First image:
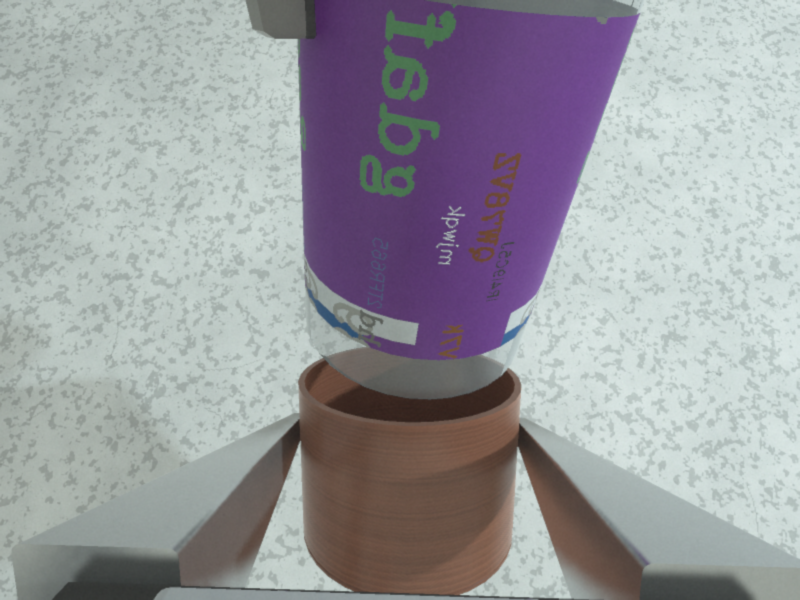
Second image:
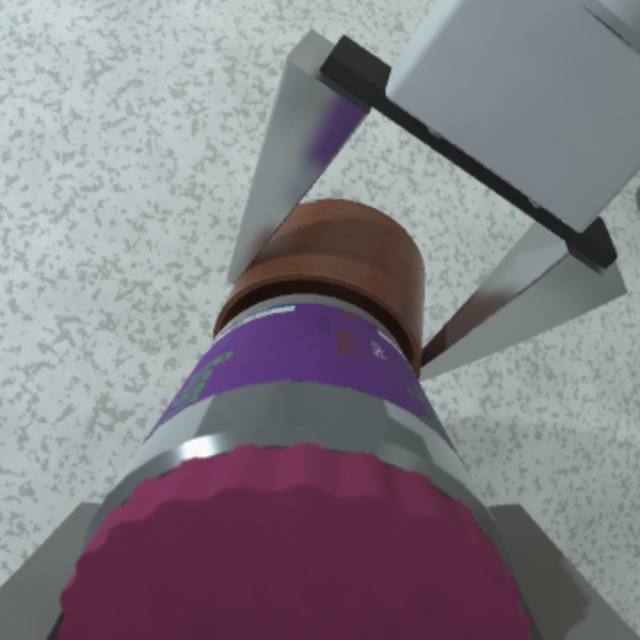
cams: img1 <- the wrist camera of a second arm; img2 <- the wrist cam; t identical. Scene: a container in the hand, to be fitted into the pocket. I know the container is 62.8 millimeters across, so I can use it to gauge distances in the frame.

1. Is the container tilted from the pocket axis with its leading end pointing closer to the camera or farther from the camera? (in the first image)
Farther

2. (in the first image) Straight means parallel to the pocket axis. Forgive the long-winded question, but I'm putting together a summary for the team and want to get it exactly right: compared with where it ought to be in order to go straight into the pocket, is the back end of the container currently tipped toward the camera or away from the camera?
Toward

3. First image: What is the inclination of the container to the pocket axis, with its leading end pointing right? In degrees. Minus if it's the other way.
-6

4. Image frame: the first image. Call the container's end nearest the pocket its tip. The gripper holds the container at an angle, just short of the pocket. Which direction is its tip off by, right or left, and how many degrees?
Left, 6 degrees
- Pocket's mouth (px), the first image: (409, 375)
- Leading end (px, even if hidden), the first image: (412, 320)
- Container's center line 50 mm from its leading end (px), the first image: (437, 159)
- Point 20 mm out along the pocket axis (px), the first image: (409, 313)
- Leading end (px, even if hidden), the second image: (305, 394)
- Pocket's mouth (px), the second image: (314, 360)
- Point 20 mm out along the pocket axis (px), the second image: (302, 403)
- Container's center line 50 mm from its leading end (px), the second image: (301, 466)
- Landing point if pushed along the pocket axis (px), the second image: (316, 355)
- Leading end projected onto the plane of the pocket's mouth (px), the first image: (411, 378)

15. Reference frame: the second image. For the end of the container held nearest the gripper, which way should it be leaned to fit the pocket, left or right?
left

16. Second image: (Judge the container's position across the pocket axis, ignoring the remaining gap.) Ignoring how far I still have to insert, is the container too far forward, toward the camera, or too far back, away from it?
It's too far forward.

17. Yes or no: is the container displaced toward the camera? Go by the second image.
Yes
